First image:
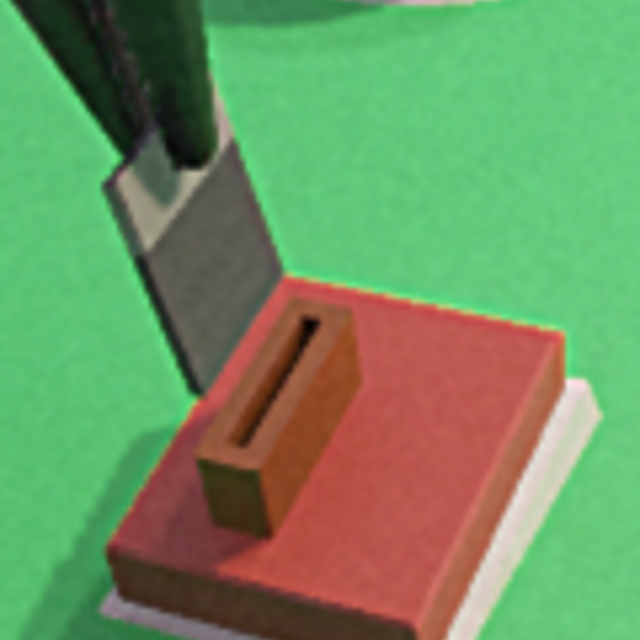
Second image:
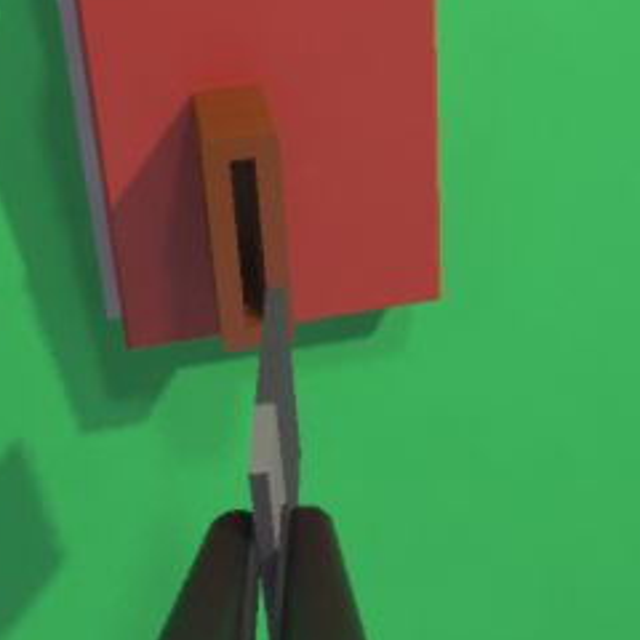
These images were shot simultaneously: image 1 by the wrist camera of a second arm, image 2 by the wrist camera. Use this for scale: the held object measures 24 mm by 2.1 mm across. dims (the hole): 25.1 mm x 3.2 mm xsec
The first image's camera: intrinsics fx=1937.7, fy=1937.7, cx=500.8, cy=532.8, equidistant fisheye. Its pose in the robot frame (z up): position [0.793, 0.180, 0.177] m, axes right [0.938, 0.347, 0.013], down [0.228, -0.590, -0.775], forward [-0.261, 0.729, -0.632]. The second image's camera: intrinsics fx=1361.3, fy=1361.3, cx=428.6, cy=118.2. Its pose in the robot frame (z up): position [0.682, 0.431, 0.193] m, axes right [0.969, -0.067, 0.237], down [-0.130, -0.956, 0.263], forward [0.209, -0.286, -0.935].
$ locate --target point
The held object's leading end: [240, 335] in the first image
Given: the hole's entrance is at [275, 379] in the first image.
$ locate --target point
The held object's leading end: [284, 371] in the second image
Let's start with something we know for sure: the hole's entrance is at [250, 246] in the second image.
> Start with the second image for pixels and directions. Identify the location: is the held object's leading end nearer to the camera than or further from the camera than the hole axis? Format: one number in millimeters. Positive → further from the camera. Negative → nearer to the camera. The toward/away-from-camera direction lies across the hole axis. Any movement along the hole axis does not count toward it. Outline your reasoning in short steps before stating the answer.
The second image: leading end at [284, 371], hole at [250, 246]
The first image: leading end at [240, 335], hole at [275, 379]
Let g be the gap along the axis, d the offset away from the second image's camera, and s the offset to the right in the second image
s ≈ 0.3 mm
In the second image it looks 15.4 mm out along the axis: 0.54 g + 0.84 d = 15.4
In the first image it looks 6.3 mm out along the axis: 0.72 g - 0.63 d - 0.3 s = 6.3
Solving: g = 15.9 mm, d = 8.1 mm
=> 8.1

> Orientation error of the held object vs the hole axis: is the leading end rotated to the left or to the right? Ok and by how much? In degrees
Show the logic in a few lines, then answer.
Leading end at [284, 371]
30 mm back along its center line: [271, 552]
If it were straight, that would be at [330, 552]
The difference has a component of 57.7 px to the left
At about 10.19 px/mm, that's 57.7 / 10.19 = 5.7 mm
Its rear end leans asin(5.7 / 30) = 11° that way, so its leading end points to the right
=> right, 11°

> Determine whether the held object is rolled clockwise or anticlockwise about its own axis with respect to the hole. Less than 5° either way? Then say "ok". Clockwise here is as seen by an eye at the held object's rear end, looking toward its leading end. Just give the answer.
ok

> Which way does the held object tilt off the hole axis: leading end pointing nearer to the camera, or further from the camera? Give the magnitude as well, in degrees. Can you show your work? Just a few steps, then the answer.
If it were straight, the held object would be seen about 38° from end-on
It's seen about 36° from end-on
Its rear end leans 38 - 36 = 2° nearer to the camera, so its leading end points further from the camera
=> further, 2°
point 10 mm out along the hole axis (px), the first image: [264, 325]
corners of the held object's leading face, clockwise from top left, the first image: [272, 274], [286, 274], [205, 400], [191, 399]
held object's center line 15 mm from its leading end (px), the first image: [202, 239]
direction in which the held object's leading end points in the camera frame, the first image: [0.23, 0.70, 0.68]
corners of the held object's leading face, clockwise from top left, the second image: [266, 286], [284, 285], [301, 450], [284, 451]
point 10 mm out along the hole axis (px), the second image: [261, 289]
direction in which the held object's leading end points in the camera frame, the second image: [-0.05, -0.43, 0.90]
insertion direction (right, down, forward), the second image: [-0.25, -0.44, 0.86]
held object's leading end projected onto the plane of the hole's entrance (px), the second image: [265, 296]
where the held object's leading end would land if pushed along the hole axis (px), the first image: [258, 423]
